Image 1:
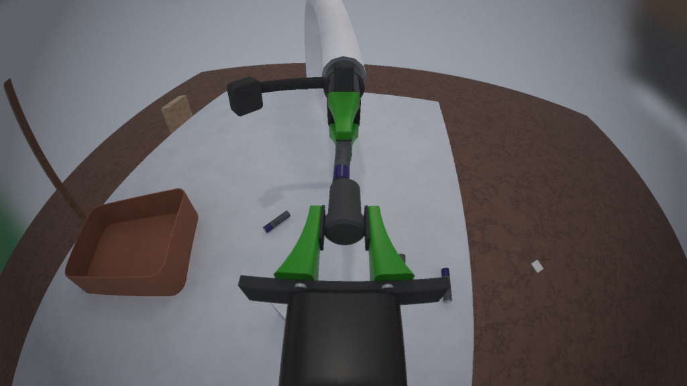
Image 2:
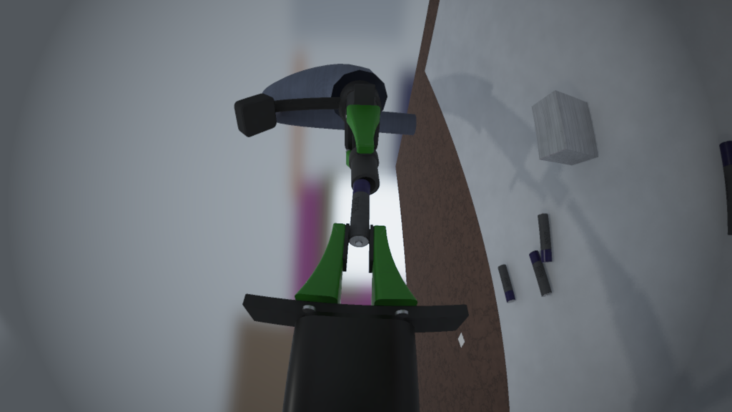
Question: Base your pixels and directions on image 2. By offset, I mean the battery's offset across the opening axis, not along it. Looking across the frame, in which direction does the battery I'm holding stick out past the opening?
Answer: To the left.

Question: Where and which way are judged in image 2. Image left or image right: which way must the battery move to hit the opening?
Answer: Image right

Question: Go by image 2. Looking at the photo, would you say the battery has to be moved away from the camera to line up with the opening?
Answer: Yes

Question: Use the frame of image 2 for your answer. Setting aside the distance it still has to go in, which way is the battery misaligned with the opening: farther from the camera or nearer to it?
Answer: Nearer

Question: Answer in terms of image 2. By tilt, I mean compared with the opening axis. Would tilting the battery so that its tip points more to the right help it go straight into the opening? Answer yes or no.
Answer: no

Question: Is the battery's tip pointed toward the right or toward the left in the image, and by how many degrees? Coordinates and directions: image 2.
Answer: Toward the right, 3.7°

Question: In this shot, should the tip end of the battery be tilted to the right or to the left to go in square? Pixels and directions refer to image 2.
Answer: It should be tilted to the left.
